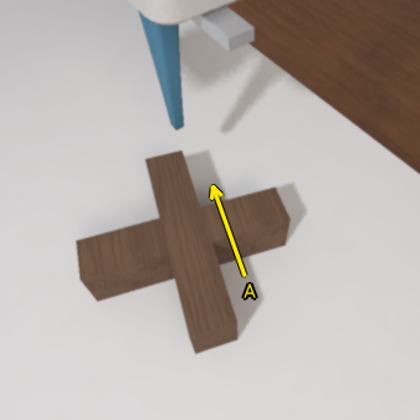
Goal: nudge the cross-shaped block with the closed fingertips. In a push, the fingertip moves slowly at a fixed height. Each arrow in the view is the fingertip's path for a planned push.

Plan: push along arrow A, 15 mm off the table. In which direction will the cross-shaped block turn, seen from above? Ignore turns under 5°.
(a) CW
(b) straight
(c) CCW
c
